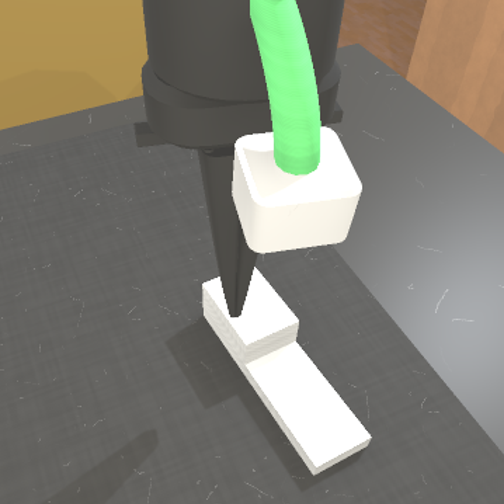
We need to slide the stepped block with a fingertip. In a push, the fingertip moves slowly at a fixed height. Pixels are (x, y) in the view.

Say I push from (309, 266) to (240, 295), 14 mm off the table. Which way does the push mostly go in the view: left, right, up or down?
left

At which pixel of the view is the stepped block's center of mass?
(265, 344)

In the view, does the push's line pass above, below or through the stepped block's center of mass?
Above it

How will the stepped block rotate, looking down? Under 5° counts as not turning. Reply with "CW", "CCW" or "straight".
CCW
